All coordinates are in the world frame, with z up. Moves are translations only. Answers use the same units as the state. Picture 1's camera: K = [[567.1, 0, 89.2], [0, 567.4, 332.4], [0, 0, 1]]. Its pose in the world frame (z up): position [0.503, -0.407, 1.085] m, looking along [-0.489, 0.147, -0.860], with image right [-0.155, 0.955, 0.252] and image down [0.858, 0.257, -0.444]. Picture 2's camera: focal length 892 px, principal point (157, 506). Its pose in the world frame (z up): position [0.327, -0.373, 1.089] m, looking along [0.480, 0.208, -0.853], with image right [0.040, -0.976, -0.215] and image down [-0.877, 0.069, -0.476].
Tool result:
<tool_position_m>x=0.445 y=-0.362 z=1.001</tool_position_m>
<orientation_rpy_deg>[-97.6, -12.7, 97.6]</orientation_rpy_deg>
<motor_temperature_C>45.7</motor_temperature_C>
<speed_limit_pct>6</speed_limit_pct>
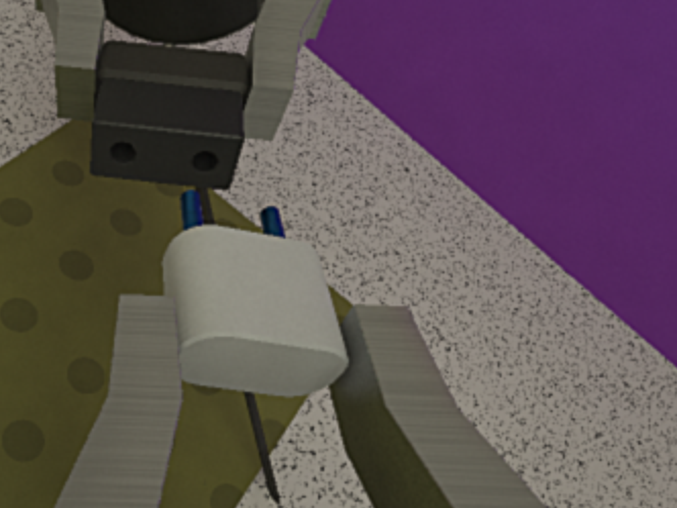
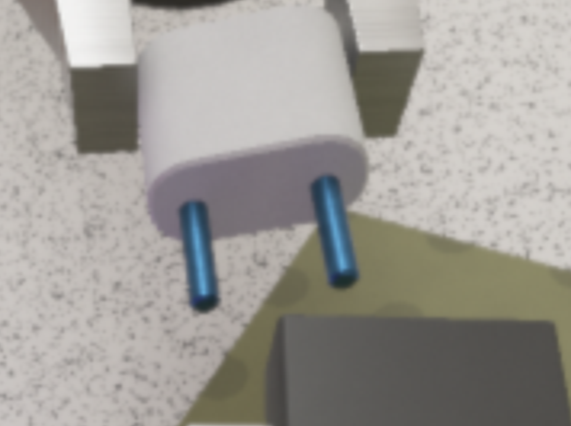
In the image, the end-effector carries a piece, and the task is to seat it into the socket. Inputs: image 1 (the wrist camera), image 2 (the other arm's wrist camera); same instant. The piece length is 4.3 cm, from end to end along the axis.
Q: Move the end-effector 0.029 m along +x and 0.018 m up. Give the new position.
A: x=0.474 y=-0.362 z=1.019
